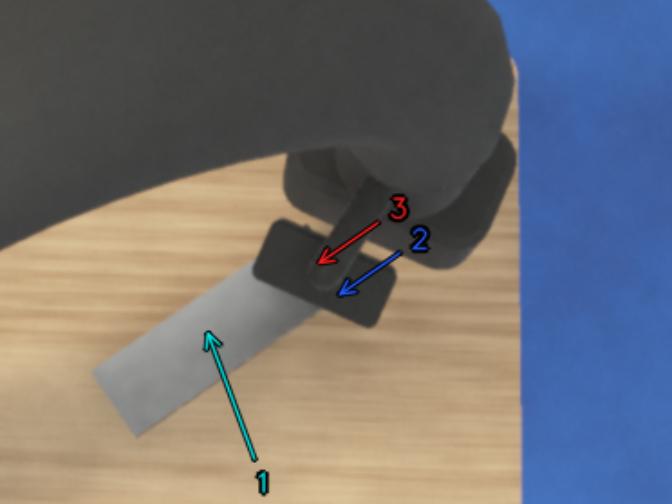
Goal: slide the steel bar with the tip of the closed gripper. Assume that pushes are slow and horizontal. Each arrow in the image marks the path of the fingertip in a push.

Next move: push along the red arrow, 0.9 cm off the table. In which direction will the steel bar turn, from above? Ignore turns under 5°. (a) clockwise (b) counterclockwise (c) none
c
